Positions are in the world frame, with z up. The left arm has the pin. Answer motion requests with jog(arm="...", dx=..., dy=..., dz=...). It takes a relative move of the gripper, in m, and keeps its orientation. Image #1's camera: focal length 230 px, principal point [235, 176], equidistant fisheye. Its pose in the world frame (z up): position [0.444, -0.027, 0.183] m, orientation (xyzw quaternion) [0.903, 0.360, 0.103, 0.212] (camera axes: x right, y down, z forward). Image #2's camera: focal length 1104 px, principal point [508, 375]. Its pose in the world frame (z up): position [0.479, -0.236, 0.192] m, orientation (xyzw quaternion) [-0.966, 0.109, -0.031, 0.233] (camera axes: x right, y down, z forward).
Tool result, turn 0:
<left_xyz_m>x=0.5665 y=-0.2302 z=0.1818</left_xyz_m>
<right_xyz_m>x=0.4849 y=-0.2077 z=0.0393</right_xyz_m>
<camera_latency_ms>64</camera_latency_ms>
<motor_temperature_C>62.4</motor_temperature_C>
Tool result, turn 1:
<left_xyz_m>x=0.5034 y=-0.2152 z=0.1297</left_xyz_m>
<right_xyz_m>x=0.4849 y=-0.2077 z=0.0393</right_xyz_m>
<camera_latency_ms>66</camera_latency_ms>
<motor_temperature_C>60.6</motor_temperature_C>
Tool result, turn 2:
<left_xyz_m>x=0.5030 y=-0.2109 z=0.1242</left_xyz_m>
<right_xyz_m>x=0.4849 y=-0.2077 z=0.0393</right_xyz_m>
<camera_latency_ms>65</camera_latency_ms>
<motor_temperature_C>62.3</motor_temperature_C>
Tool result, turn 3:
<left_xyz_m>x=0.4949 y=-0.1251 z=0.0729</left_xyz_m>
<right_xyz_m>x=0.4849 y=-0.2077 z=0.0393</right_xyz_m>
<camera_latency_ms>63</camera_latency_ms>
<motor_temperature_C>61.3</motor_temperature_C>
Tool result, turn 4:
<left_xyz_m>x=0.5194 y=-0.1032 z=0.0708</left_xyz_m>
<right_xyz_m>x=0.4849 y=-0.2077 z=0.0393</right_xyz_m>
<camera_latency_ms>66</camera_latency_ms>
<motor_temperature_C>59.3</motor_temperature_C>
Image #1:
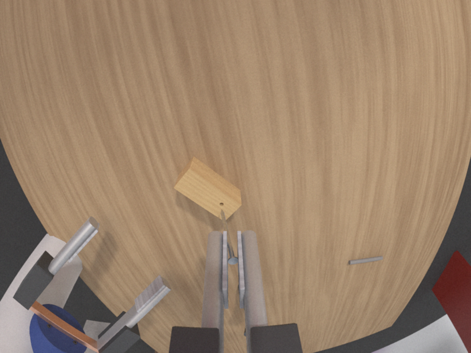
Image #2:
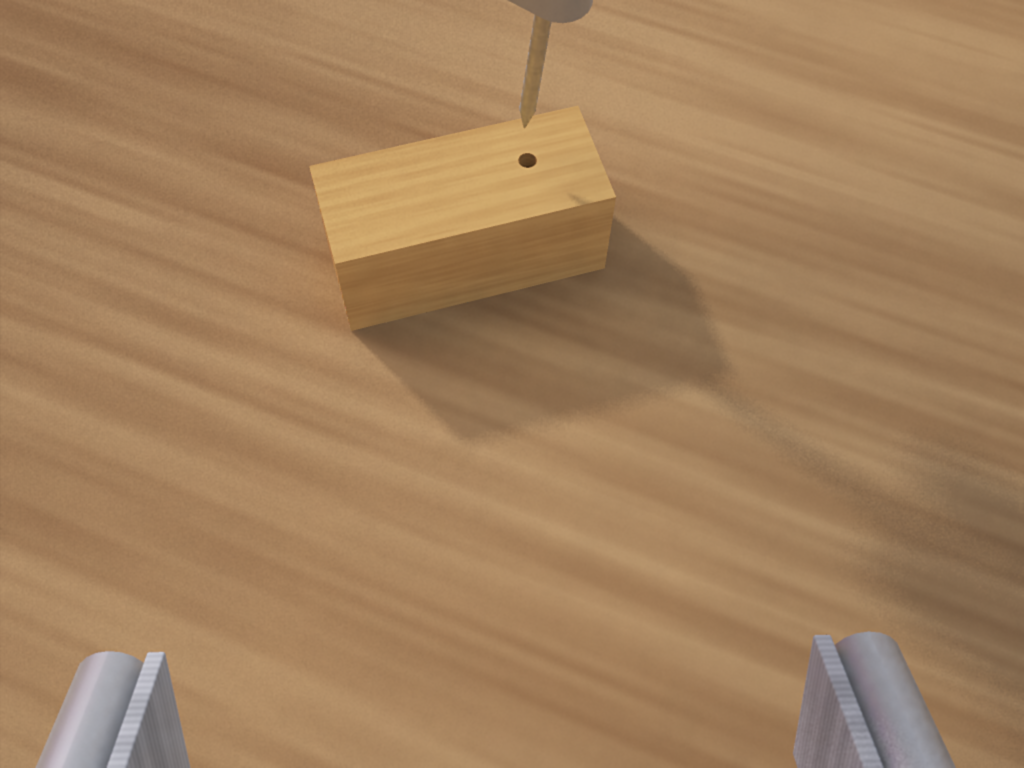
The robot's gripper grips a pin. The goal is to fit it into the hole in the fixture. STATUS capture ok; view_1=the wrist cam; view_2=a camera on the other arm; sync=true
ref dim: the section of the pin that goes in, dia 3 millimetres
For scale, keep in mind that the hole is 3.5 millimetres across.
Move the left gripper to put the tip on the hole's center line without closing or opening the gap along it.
jog(arm="left", dx=0.0006, dy=-0.0009, dz=0.0000)
